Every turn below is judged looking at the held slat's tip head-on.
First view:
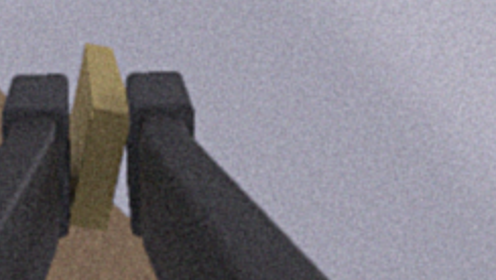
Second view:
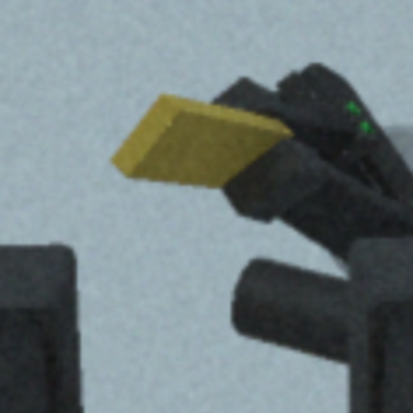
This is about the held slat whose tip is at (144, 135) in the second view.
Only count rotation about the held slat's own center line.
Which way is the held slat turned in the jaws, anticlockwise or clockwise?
Anticlockwise
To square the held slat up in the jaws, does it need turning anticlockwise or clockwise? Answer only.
Clockwise
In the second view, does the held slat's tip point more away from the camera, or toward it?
Toward
